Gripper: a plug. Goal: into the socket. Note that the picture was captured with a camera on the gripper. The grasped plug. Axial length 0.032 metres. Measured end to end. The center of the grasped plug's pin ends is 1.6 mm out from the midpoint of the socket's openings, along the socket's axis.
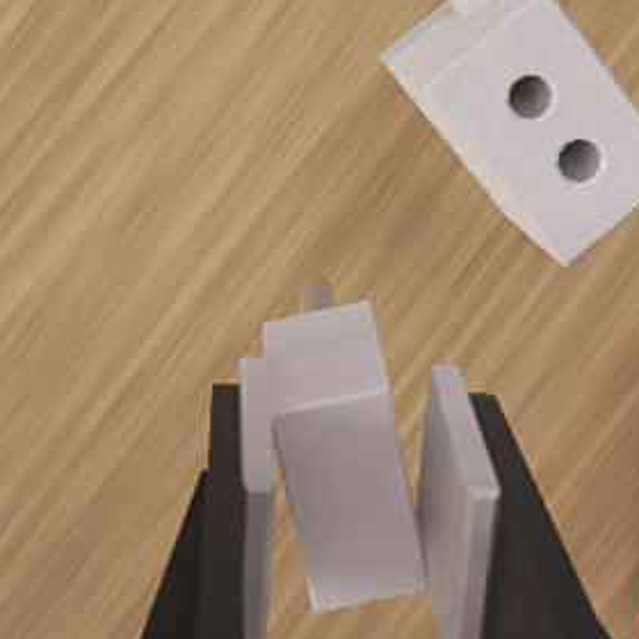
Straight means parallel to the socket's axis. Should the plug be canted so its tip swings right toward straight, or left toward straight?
Left
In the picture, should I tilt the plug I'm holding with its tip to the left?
Yes
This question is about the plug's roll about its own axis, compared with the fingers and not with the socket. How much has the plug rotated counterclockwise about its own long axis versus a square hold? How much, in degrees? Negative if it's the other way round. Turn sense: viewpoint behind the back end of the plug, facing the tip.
15
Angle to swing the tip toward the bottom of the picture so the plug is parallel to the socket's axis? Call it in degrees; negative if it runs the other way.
5
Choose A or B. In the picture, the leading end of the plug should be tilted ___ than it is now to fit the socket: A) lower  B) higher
A
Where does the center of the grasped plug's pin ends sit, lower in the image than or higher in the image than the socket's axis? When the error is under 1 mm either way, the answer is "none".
lower
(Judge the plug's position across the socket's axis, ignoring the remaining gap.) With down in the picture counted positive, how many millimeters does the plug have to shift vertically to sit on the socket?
-18 mm
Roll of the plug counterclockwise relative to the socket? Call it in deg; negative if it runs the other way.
-26
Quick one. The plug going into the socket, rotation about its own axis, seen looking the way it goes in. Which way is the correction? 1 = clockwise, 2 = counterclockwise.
2
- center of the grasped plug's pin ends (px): (325, 330)
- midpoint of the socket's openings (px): (556, 130)
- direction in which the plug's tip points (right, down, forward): [-0.05, -0.28, 0.96]
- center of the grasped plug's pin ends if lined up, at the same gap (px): (561, 133)
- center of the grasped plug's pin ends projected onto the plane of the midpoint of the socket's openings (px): (322, 325)
